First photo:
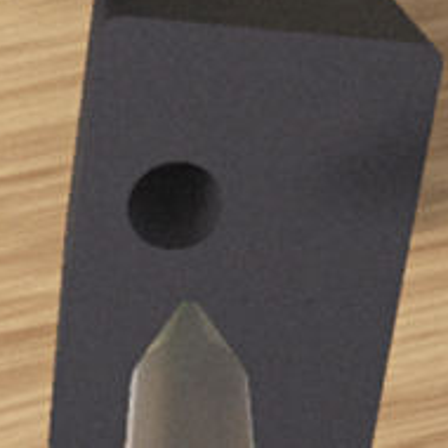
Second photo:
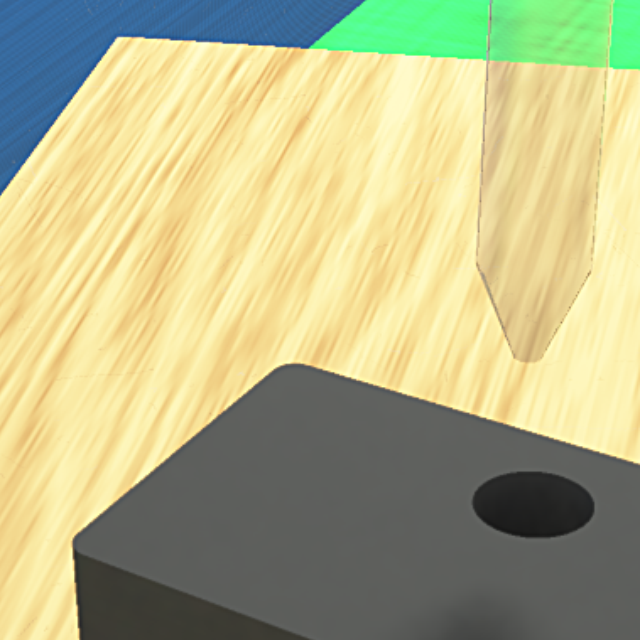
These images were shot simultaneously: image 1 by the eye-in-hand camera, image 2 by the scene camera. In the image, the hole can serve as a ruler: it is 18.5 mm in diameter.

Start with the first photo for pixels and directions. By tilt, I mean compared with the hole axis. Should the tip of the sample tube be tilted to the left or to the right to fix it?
The tip should be tilted to the left.
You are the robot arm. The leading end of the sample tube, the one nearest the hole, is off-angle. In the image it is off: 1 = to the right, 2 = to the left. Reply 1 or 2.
1
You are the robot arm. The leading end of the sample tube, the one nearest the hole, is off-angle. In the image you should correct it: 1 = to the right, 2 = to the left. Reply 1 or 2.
2
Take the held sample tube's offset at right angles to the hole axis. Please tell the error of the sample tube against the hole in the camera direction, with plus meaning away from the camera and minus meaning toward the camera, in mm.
+1.6 mm
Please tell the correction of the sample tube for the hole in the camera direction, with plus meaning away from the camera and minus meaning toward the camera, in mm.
-1.6 mm
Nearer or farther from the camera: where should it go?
nearer
